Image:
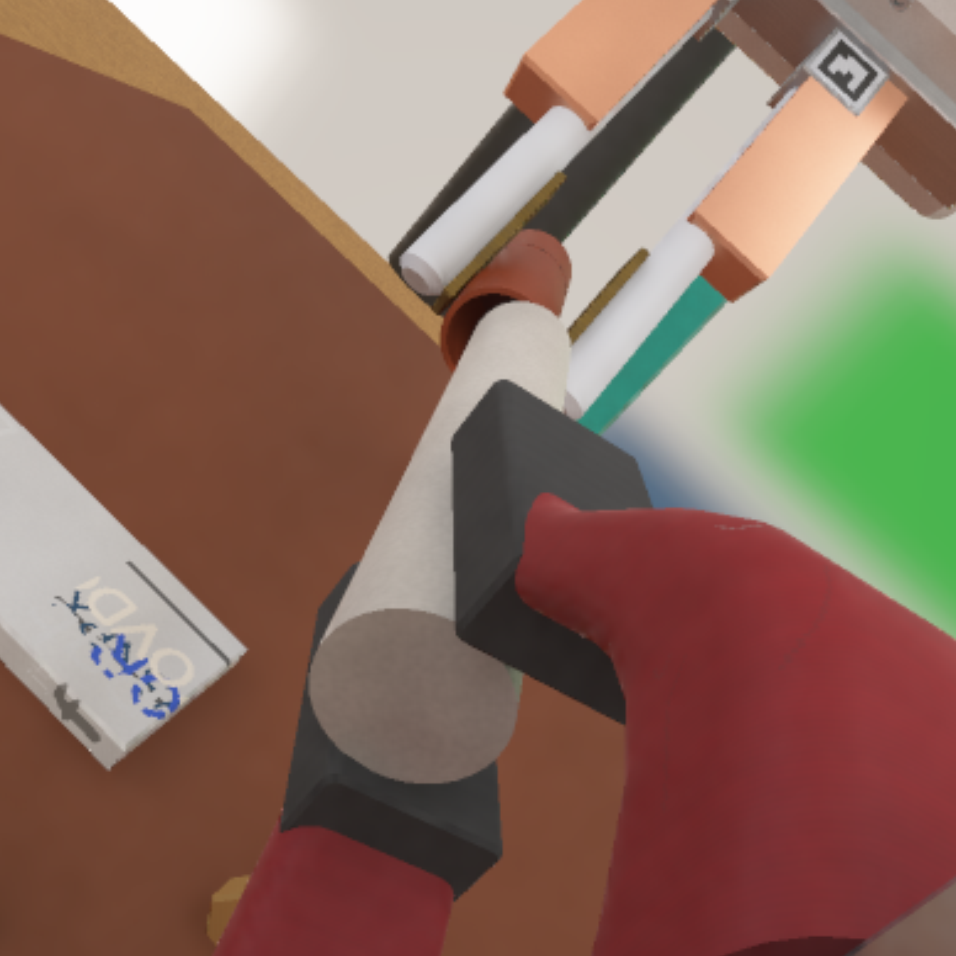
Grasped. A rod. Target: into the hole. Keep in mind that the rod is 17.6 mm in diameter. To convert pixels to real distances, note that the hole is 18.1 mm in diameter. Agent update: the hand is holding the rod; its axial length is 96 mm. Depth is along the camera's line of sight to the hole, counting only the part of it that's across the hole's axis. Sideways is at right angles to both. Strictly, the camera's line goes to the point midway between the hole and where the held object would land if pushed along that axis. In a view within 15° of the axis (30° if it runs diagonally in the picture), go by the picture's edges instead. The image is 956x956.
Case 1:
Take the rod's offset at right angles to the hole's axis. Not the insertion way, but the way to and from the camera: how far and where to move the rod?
2.7 mm farther from the camera
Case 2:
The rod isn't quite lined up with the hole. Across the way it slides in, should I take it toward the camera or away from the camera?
away
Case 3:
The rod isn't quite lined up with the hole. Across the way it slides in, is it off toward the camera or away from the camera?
toward
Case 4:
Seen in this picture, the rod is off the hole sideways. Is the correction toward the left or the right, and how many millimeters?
Toward the left, 4.9 mm
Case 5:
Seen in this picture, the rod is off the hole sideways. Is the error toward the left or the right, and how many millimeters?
Toward the right, 4.9 mm
